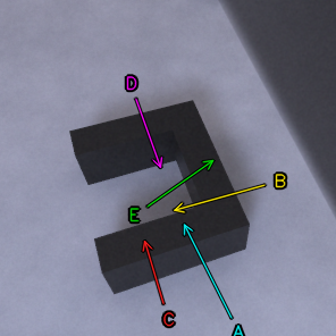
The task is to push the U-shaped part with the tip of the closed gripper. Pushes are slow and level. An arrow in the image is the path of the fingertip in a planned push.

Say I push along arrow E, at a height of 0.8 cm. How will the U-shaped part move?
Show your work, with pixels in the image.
The push goes from (147, 206) to (212, 160).
In the image, it goes mostly right.
The center of mass is at (169, 185). Projected to the push's height, it's at (170, 192).
The push's line passes through the center of mass.
Pushing right, through the center of mass, slides it with almost no turn.
Answer: It slides along with almost no turn.
